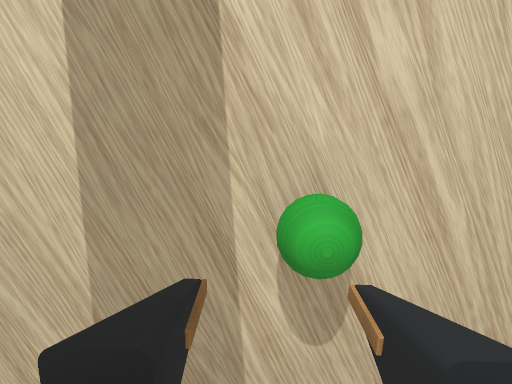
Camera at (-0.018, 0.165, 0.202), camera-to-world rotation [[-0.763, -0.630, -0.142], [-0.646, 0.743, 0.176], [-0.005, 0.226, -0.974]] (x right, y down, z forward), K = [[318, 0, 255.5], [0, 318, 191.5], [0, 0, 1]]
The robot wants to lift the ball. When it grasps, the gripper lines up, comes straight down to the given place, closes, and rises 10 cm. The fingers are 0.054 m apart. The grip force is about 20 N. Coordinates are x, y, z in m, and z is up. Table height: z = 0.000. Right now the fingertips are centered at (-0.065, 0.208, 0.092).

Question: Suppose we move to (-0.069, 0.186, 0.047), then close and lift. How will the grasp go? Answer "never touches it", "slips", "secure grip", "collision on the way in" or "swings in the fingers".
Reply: never touches it
